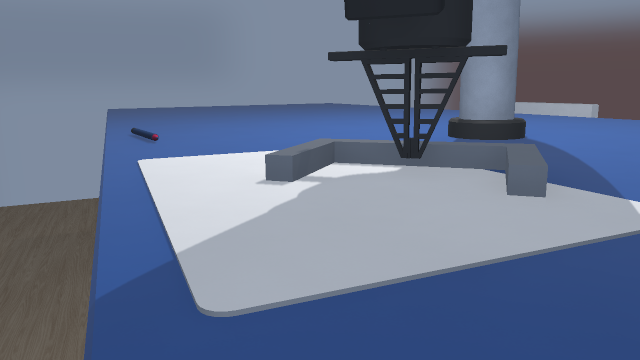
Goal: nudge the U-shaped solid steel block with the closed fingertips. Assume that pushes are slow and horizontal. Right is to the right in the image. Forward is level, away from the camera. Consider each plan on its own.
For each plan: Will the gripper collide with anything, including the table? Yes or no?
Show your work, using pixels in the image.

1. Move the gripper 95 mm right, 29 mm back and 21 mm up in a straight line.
Path of the gripper's tip: (410, 157) to (566, 131)
Height above the table: 9 mm to 29 mm
Nothing is in the way.
Answer: No

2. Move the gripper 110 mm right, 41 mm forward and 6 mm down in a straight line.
Path of the gripper's tip: (410, 157) to (537, 156)
Height above the table: 9 mm to 3 mm
After 24 mm, a finger hits the U-shaped solid steel block at (447, 144).
Answer: Yes

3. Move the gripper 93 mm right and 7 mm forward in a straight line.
Path of the gripper's tip: (410, 157) to (535, 154)
Height above the table: 9 mm to 9 mm
After 36 mm, a finger hits the U-shaped solid steel block at (467, 145).
Answer: Yes
